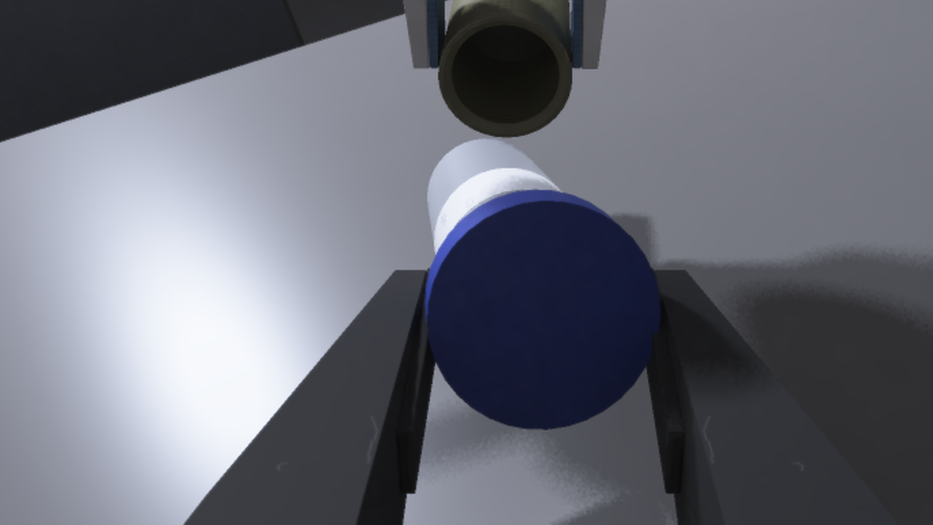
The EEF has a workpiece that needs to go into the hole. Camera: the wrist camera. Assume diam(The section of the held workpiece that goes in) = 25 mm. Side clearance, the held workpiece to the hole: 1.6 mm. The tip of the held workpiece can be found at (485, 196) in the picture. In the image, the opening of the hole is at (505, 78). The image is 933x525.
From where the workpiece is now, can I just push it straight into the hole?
No. Tilt the workpiece's rear end 6 deg left and 22 deg farther from the camera, pivoting on its tip. Move the workpiece 2.0 mm right and 1.9 mm closer to the camera. Then push it straight in.
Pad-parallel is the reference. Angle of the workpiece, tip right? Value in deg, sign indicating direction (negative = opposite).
-7
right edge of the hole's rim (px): (559, 84)
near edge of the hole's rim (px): (510, 28)
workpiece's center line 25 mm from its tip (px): (496, 217)
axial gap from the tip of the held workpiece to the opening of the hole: 56.1 mm
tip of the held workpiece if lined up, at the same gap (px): (495, 189)
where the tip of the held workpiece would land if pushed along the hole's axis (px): (497, 84)
